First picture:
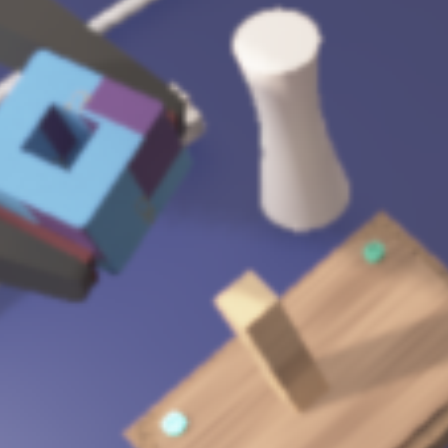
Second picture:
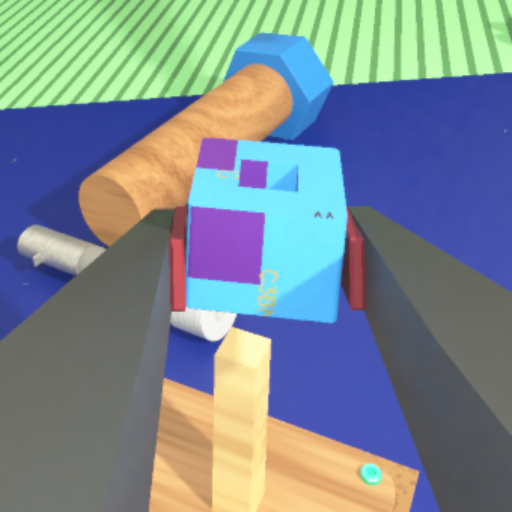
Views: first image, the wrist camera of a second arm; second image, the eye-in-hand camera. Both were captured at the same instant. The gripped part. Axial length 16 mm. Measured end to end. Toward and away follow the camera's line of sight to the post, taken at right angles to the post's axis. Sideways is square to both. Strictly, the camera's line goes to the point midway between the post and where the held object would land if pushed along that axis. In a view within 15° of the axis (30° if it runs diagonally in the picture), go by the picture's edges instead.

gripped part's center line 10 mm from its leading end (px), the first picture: (75, 158)
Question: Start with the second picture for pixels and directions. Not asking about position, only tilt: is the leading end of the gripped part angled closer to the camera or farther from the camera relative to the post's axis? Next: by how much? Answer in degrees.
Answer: 5° closer
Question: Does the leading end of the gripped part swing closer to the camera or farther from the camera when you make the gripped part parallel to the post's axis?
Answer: farther
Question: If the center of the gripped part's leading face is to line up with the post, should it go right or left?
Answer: left
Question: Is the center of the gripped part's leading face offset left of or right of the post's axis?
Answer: right
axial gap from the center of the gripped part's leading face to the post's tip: 28.5 mm
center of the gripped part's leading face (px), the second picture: (261, 272)
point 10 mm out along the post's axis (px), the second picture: (244, 301)
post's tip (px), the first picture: (246, 299)
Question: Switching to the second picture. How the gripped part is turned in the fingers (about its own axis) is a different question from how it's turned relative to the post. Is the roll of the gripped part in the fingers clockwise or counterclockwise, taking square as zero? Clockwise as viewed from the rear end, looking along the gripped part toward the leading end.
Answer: clockwise
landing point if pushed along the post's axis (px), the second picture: (256, 418)
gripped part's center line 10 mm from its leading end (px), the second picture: (266, 213)
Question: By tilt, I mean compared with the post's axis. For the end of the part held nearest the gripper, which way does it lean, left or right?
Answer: right
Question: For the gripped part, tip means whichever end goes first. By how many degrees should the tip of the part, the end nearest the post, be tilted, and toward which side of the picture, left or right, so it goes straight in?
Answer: 2° to the right
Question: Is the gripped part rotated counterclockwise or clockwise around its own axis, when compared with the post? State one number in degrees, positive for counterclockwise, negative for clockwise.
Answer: 19
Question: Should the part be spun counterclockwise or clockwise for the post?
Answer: Clockwise
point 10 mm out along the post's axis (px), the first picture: (229, 270)
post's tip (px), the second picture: (243, 347)
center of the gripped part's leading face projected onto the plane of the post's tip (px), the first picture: (161, 279)
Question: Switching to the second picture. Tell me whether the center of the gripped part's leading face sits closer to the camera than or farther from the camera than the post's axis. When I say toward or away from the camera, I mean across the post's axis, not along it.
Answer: closer
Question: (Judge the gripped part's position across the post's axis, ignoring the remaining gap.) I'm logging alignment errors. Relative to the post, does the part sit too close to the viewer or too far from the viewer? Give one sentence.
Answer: It sits too close to the viewer.
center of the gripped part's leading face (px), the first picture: (97, 191)
